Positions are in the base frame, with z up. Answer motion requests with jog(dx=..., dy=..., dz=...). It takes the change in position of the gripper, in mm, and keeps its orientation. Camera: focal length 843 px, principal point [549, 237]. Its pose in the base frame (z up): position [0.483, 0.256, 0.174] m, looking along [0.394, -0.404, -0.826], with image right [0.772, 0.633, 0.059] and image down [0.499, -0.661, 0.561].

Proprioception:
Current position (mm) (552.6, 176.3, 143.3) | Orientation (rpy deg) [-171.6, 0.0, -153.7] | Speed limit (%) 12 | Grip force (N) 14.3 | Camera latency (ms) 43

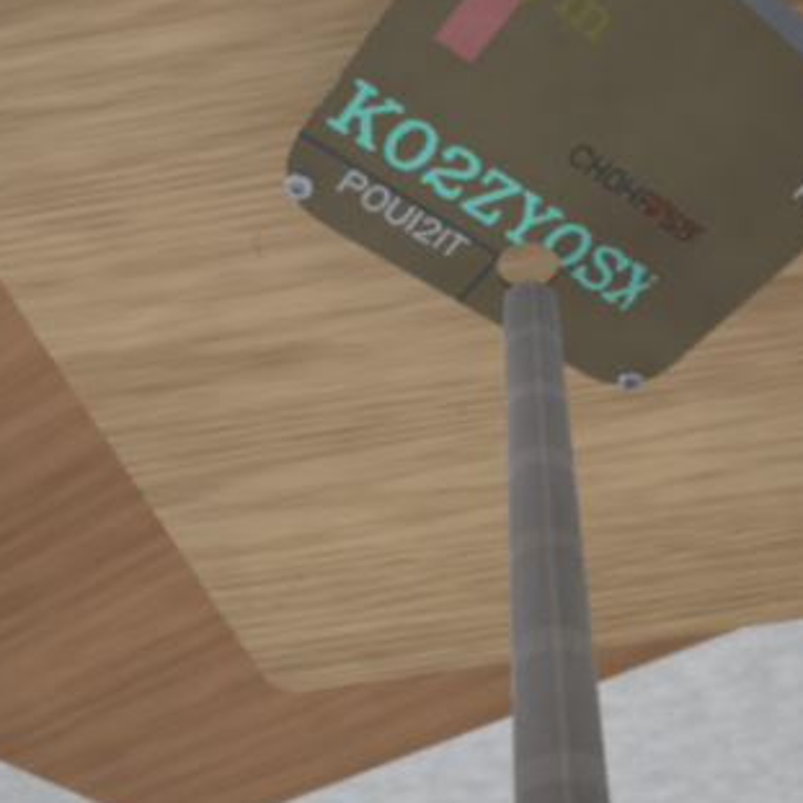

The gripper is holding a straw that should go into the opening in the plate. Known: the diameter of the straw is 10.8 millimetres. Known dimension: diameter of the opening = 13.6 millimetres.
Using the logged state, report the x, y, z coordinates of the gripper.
(552.6, 176.3, 143.3)
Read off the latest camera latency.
43 ms
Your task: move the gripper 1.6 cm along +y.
jog(dx=0.0, dy=16.0, dz=0.0)
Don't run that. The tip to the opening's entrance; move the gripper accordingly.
jog(dx=0.0, dy=0.0, dz=-11.4)
